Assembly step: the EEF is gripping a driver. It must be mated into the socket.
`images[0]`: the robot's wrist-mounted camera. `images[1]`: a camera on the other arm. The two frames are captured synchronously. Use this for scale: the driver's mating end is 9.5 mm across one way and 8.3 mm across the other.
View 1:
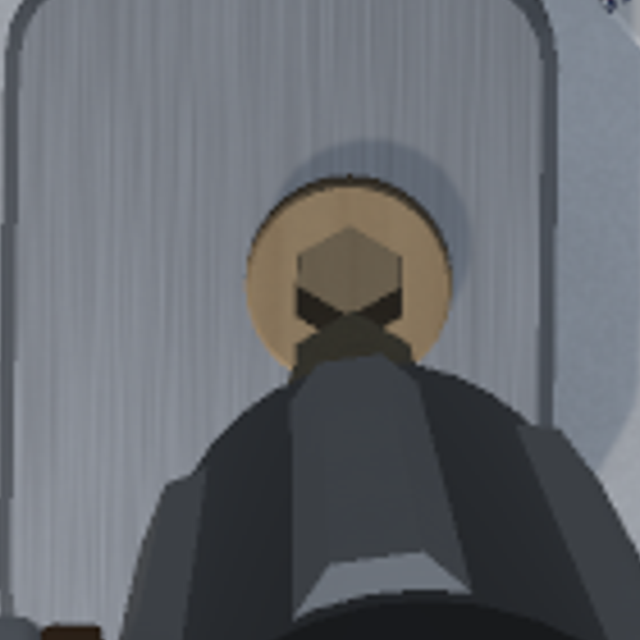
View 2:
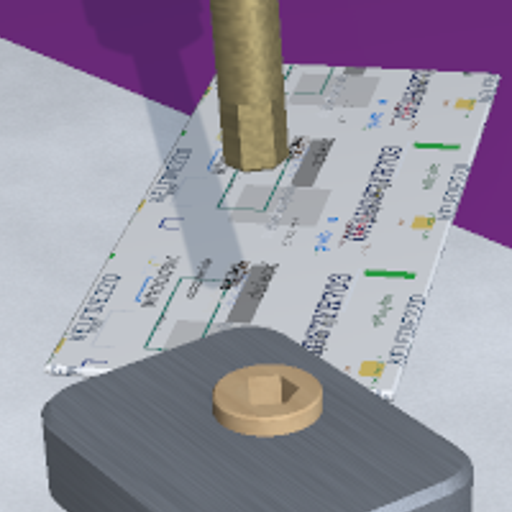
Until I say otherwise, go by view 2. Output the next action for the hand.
Swing the driver's back end 3° right and 6° toward the camera, pivoting on its tip. Move the driver 1 mm right and 2 mm toward the camera. Then push it straight in.
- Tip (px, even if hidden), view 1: x=352, y=376
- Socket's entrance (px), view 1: x=348, y=286
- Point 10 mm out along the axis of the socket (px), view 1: x=348, y=314
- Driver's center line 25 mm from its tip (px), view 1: x=359, y=426
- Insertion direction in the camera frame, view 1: [0.01, 0.01, 1.00]
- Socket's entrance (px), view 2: x=267, y=390
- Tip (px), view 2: x=256, y=163
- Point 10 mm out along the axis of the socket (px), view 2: x=265, y=331
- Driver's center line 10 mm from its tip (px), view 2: x=251, y=94
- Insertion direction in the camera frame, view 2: [0.04, 0.78, 0.63]
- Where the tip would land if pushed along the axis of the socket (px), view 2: x=263, y=385
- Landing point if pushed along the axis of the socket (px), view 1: x=354, y=268
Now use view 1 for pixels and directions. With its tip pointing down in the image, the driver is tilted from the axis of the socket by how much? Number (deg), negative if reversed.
6
